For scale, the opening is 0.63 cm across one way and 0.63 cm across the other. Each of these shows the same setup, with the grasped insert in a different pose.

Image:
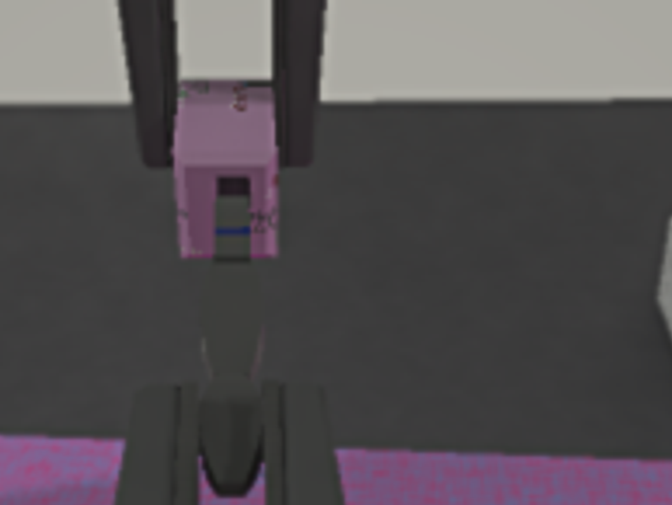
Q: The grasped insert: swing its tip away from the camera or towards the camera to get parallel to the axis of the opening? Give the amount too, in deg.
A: 0.0°
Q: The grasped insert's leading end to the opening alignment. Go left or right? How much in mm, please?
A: 0.0 mm
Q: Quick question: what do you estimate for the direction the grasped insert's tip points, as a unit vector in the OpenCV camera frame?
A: [-0.06, -0.67, 0.74]

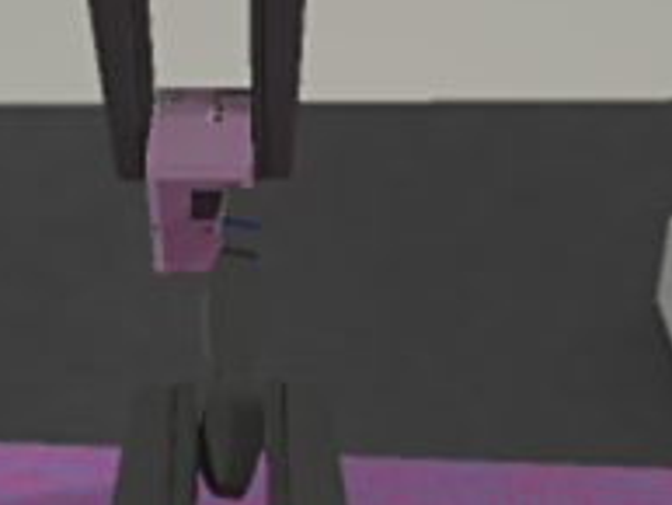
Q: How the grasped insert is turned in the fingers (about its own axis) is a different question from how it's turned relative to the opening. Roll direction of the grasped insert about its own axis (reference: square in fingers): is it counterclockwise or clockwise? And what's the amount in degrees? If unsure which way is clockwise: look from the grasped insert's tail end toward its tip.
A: 13.6° clockwise
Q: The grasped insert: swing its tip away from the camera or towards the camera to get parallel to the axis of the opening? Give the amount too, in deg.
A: 2.1° away
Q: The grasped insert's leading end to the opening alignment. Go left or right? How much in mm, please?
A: 5.4 mm left
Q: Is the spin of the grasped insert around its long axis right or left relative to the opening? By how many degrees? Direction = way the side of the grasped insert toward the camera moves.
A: 13.7° right
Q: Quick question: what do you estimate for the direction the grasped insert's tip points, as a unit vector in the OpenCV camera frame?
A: [-0.04, -0.70, 0.72]

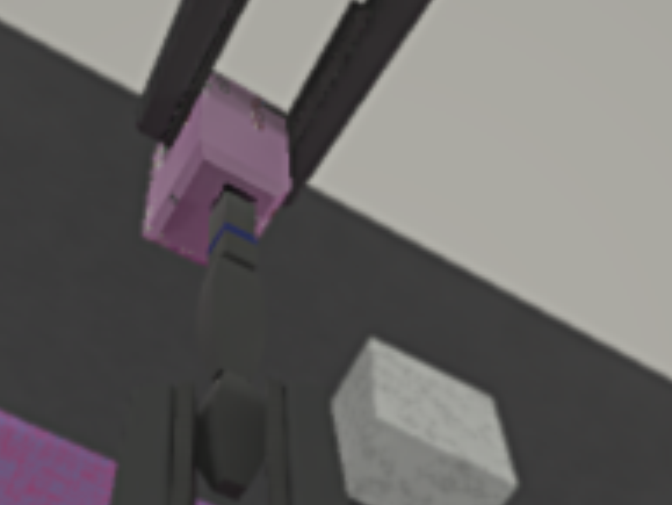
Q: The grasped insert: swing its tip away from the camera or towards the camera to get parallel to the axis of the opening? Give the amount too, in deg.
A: 0.4° towards
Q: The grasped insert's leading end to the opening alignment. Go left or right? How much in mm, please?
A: 0.0 mm
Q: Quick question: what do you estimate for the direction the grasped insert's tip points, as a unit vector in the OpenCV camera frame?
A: [-0.06, -0.67, 0.74]

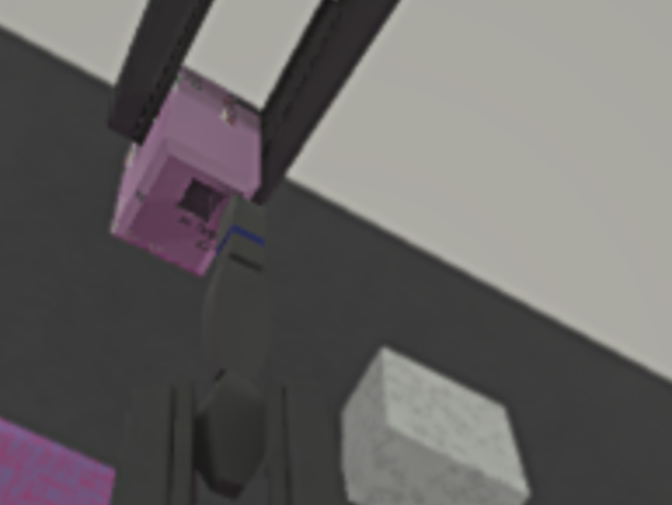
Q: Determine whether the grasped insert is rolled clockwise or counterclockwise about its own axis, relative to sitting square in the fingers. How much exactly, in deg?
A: 29.5° clockwise
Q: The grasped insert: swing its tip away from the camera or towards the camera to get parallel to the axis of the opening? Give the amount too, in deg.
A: 0.2° towards
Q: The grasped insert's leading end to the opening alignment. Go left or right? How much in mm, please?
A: 7.6 mm left
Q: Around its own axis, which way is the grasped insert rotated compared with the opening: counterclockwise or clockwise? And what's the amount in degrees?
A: 0.9° counterclockwise
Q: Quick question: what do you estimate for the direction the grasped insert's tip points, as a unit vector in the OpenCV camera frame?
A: [-0.03, -0.66, 0.75]

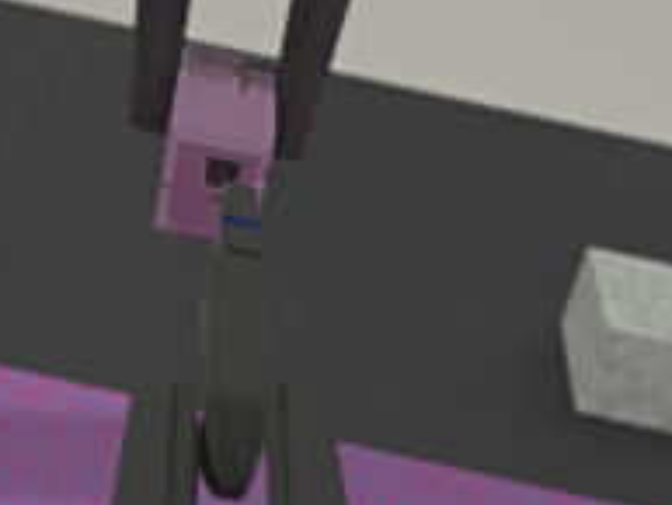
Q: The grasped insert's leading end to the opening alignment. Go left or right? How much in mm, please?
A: 3.1 mm left
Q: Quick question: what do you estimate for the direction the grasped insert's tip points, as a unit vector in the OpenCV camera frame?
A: [-0.04, -0.70, 0.71]

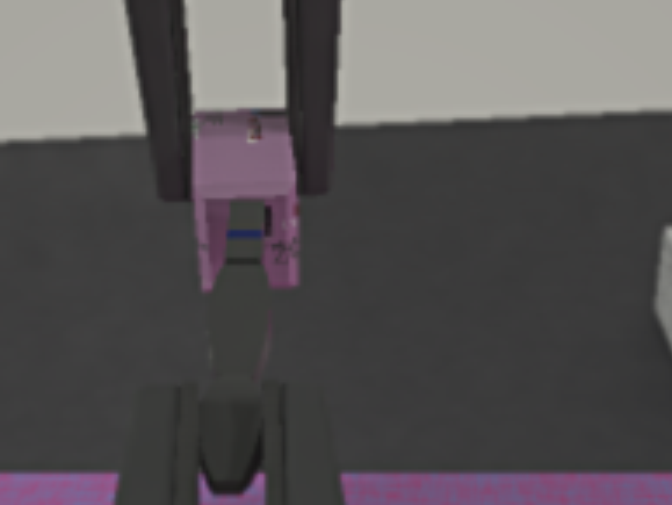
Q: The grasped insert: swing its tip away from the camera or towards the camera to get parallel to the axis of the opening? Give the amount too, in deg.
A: 0.5° away
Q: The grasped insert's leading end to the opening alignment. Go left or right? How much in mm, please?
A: 0.9 mm right
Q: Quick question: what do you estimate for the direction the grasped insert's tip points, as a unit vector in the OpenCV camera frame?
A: [-0.01, -0.66, 0.75]

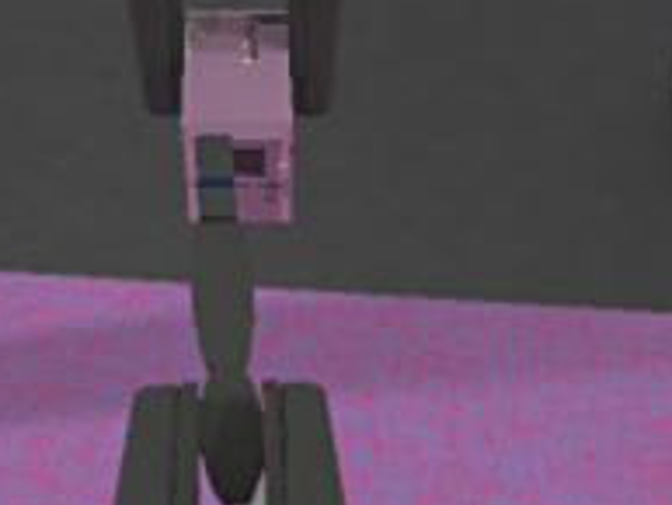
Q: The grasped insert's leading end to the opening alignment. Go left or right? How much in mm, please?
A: 5.5 mm right
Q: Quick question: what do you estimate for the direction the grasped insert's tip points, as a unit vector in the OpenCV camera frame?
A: [-0.10, -0.82, 0.57]

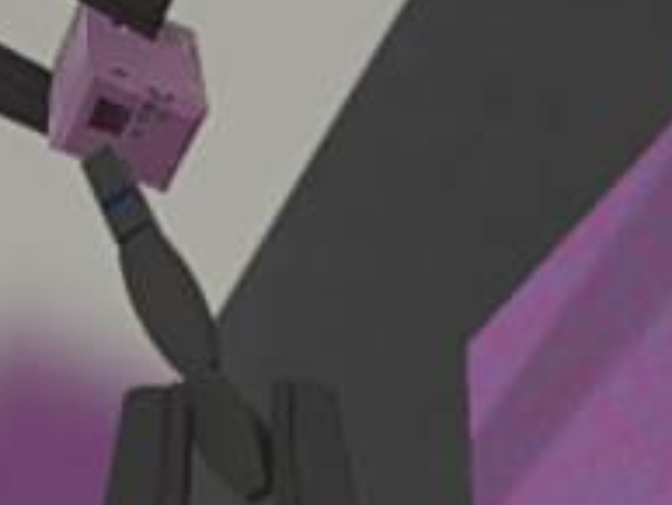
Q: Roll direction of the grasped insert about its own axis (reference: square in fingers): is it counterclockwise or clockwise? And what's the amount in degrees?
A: 28.3° counterclockwise
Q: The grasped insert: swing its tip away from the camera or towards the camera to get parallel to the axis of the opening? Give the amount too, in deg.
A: 7.9° away
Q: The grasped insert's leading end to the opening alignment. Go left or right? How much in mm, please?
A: 1.2 mm right
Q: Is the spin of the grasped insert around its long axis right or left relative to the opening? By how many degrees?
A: 30.7° right
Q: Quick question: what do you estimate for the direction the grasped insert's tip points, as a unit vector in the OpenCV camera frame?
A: [-0.40, -0.76, 0.51]
